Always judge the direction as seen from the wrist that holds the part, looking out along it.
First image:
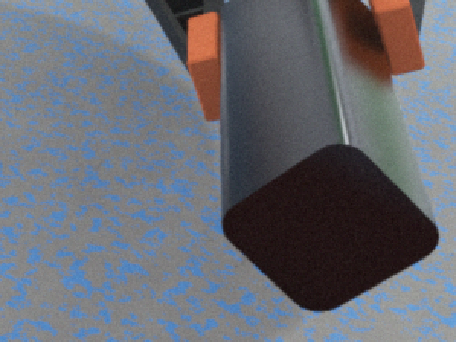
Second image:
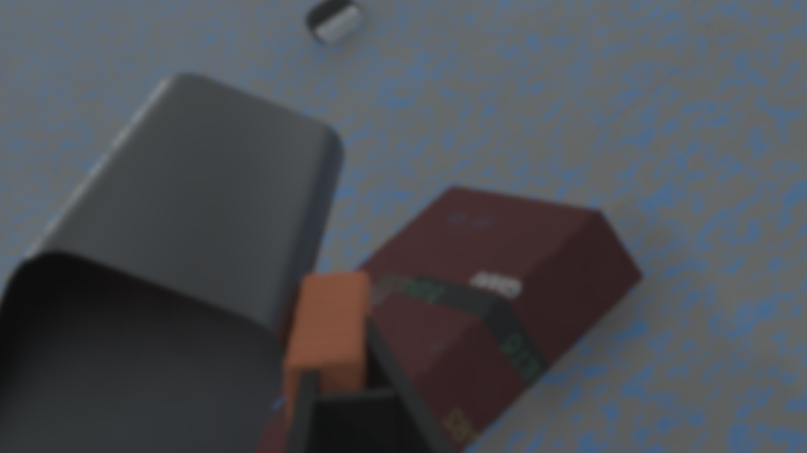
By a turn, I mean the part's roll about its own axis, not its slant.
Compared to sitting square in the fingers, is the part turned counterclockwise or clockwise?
Clockwise
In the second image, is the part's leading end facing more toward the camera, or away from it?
Away
